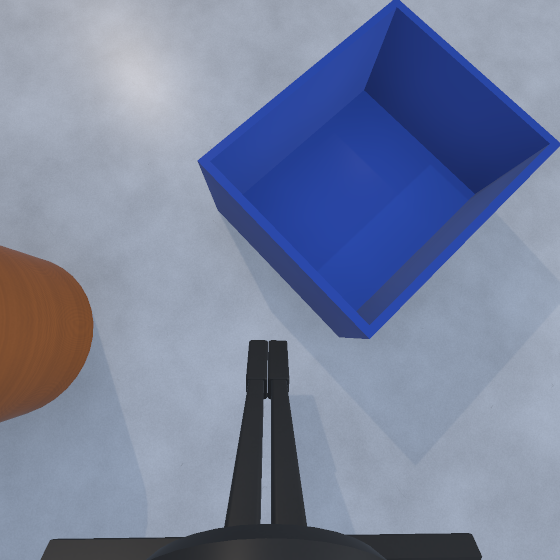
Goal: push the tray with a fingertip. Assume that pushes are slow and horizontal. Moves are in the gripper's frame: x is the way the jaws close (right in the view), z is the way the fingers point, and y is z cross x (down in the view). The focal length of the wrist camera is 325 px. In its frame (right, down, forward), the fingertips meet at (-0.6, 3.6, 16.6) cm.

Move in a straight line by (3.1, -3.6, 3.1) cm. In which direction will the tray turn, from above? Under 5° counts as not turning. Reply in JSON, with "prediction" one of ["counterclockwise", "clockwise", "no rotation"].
{"prediction": "no rotation"}

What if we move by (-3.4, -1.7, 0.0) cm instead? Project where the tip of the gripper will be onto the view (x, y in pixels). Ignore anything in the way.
(197, 324)

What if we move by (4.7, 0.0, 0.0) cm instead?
(359, 350)

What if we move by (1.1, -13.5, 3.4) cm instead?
(301, 27)

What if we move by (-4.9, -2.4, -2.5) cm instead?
(145, 349)

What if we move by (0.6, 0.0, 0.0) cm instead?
(280, 350)

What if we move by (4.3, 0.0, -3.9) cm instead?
(370, 416)
